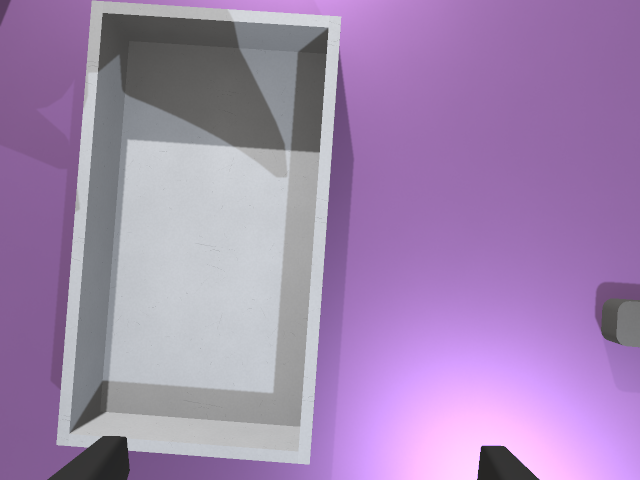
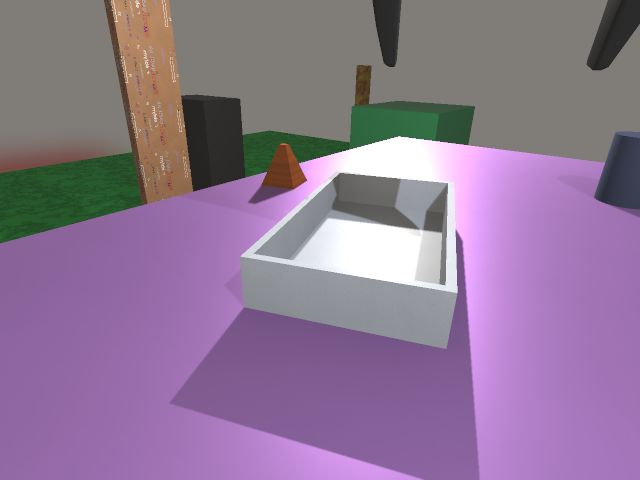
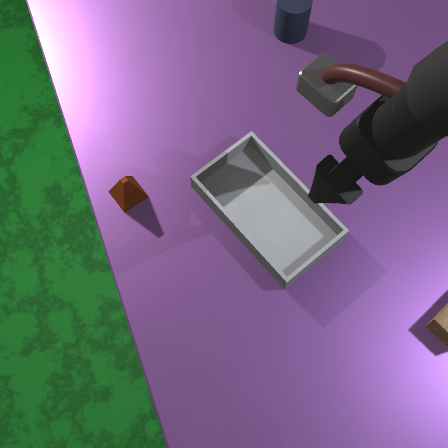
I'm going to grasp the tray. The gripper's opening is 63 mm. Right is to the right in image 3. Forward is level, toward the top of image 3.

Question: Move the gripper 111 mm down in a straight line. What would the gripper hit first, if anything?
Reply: The tray
